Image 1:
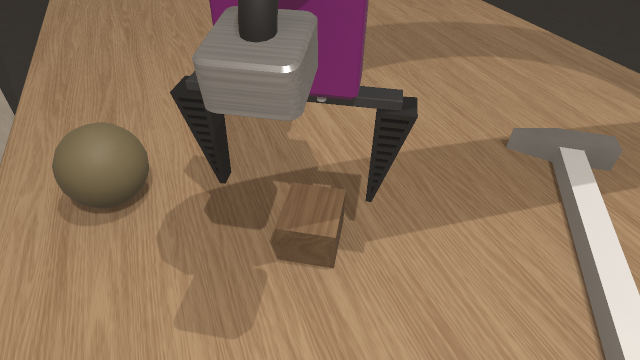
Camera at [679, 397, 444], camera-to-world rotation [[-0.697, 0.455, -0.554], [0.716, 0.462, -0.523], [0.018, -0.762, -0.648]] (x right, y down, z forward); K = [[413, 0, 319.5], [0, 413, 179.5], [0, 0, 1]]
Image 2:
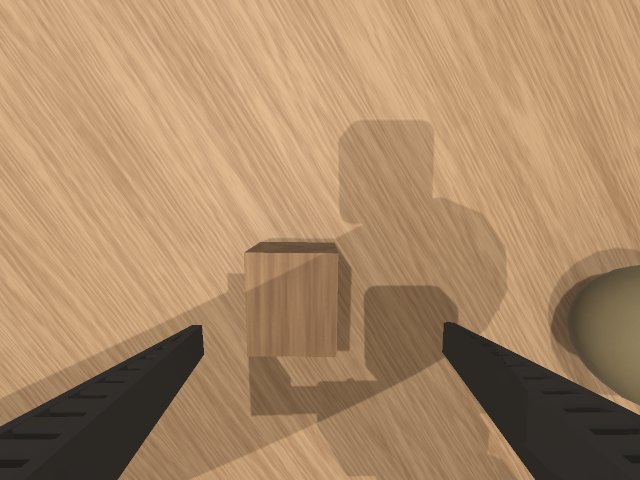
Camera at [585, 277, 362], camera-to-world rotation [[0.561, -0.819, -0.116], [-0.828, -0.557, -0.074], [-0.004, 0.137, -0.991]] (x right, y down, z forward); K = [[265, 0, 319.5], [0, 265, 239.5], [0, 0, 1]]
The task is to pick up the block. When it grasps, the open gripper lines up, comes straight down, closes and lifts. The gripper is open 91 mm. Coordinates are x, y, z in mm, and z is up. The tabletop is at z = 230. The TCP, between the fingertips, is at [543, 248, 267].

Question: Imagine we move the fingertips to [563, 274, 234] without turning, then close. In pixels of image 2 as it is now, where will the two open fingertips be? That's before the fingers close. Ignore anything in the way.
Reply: [207, 245] and [394, 243]

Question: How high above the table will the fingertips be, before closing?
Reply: 4 mm

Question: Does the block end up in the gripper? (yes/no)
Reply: yes

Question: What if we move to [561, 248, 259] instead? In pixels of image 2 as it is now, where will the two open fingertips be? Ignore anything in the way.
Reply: [234, 295] and [460, 292]
